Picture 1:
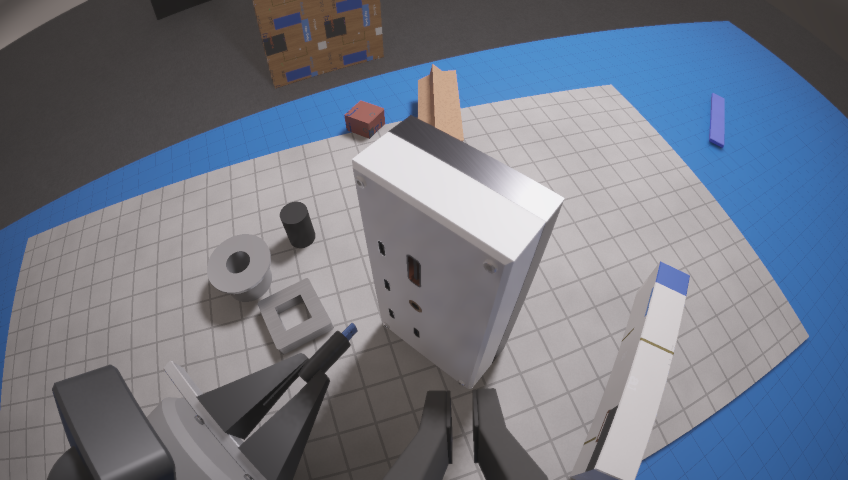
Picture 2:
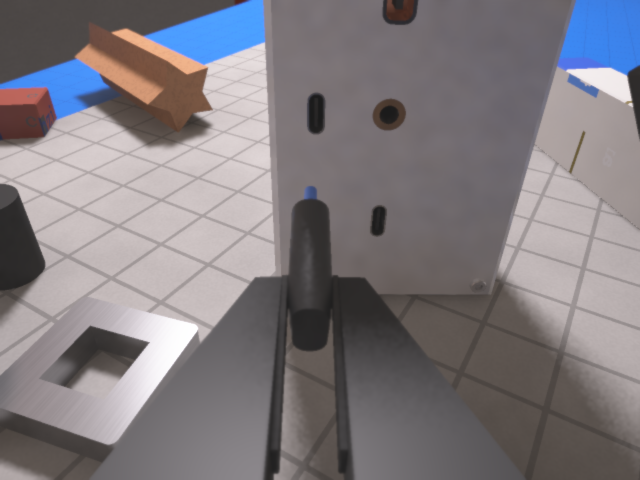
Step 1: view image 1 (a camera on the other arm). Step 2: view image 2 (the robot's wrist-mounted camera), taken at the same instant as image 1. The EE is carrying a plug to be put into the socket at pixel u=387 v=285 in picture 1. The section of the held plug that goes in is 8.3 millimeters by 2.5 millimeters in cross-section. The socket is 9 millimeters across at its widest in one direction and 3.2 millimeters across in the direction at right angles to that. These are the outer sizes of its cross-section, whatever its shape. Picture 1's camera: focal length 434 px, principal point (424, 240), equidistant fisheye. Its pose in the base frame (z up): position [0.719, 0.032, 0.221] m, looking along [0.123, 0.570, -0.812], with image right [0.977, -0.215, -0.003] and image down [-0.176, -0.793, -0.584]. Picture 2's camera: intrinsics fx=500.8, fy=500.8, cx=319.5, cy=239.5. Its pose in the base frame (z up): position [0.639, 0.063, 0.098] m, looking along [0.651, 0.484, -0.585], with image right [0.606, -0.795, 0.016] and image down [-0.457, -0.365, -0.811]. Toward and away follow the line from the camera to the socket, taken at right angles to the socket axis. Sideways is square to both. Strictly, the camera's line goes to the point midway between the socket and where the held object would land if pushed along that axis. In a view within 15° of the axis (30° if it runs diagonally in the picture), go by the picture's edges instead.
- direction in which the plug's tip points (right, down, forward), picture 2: [-0.01, -0.63, 0.78]
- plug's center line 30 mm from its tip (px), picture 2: (309, 314)
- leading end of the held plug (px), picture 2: (310, 202)
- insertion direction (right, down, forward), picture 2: [-0.01, -0.59, 0.81]
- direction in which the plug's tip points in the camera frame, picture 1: [0.64, -0.66, 0.40]

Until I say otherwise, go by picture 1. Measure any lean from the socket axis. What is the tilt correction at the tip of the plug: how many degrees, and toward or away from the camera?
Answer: 3° away from the camera

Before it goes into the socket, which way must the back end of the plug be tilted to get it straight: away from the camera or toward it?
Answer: The back end must be tilted 3° toward the camera.
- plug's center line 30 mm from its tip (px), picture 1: (308, 375)

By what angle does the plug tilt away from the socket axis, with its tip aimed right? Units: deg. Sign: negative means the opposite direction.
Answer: -1
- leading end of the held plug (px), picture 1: (355, 326)
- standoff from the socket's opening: 21.4 mm

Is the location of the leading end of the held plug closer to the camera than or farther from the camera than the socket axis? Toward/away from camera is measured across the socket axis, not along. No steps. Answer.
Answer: farther
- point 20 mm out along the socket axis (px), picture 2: (316, 154)
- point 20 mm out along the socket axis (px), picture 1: (355, 316)
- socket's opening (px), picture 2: (316, 114)
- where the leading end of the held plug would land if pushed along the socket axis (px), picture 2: (311, 154)
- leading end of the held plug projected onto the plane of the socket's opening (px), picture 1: (387, 294)

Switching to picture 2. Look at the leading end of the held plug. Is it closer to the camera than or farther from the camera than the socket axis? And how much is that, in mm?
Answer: farther, 9.9 mm

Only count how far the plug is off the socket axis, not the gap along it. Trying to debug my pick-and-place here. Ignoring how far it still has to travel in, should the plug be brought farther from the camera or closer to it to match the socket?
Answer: Closer
